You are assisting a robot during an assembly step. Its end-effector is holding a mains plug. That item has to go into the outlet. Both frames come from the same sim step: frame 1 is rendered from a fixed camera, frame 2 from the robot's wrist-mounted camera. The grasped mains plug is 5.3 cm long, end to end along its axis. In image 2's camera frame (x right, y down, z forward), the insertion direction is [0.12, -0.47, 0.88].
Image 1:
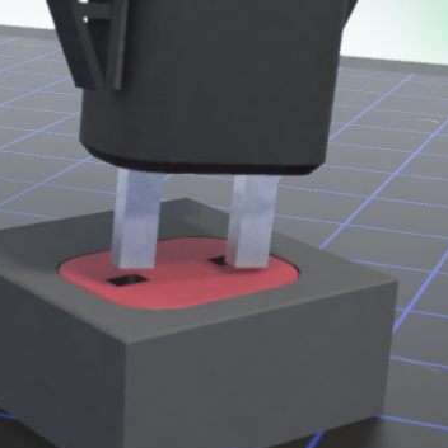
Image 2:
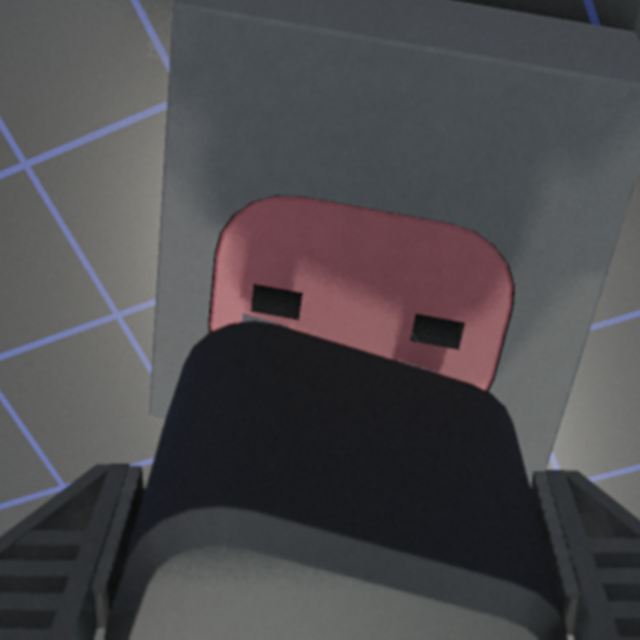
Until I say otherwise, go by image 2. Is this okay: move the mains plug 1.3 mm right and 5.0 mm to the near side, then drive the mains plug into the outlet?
No. Swing the mains plug's back end 6° left and 3° to the far side, pivoting on its leading end. Turn it 11° counterclockwise, as seen from its back end. Then make that move, and guide it straight in.

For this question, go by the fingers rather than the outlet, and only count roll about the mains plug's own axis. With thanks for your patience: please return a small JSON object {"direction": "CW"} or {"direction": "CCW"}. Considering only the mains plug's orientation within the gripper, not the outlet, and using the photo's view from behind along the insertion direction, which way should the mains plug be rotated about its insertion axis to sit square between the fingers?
{"direction": "CCW"}

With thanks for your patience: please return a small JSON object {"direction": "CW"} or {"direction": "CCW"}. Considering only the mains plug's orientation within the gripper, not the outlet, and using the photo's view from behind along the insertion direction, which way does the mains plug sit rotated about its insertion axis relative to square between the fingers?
{"direction": "CW"}
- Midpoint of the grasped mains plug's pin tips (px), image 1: (189,267)
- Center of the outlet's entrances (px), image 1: (178,269)
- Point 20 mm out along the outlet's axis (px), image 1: (183,157)
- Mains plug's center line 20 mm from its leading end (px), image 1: (202,150)
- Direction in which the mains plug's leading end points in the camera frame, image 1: [-0.09, 0.93, 0.36]
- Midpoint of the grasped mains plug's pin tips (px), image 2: (339,353)
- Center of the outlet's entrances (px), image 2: (356,317)
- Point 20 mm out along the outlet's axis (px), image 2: (338,403)
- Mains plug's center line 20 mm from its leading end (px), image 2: (338,442)
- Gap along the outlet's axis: 2.0 mm
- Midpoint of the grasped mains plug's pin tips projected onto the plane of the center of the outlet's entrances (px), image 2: (341,345)
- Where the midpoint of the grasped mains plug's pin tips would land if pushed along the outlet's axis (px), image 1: (189,278)

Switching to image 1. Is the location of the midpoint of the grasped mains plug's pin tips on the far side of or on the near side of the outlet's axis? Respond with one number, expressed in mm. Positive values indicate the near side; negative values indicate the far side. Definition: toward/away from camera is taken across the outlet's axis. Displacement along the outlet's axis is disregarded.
4.8

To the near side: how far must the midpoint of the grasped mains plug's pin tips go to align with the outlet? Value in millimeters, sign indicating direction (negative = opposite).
-4.8
